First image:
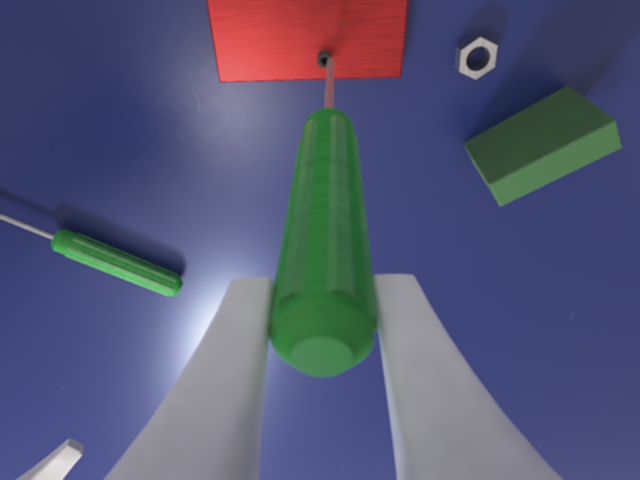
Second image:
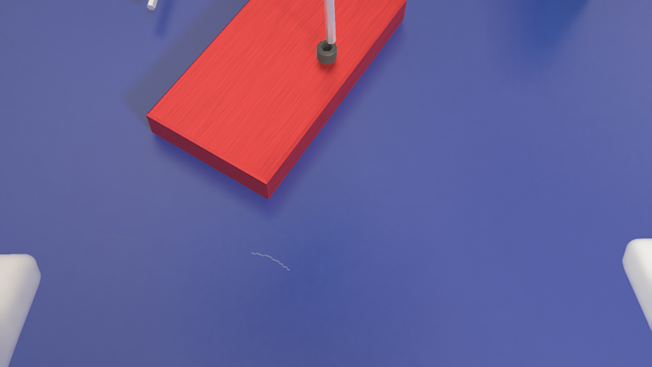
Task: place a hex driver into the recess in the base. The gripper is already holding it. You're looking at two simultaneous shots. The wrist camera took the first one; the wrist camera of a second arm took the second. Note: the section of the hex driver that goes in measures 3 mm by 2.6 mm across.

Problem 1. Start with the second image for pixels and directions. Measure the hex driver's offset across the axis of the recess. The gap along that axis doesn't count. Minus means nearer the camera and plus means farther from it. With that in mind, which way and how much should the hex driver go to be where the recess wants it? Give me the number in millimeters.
-2.3 mm
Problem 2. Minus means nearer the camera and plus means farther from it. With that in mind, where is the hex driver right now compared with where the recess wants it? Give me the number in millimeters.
+2.3 mm
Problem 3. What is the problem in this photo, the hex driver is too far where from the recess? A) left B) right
B
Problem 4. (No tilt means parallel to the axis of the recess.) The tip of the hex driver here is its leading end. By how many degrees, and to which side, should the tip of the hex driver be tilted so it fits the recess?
3.0° to the left
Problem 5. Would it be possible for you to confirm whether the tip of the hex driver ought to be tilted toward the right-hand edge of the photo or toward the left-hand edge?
It ought to be tilted toward the left-hand edge.
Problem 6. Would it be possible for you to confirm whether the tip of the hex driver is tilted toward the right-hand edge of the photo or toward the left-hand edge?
It is tilted toward the right-hand edge.
